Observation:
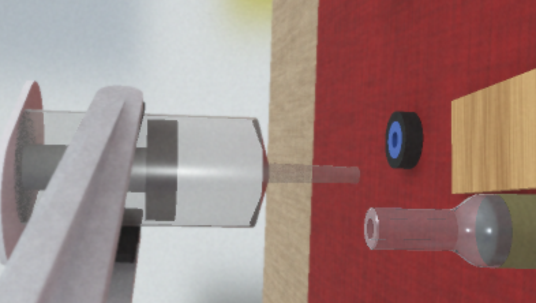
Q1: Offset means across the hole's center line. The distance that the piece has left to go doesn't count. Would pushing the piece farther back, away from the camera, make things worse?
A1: No
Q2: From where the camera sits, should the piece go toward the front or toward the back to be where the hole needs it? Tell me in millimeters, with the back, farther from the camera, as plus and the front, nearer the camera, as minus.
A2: +23 mm
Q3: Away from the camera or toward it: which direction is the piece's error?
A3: Toward the camera.
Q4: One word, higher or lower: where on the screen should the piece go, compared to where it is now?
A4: lower
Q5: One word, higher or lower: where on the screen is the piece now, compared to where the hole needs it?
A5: higher
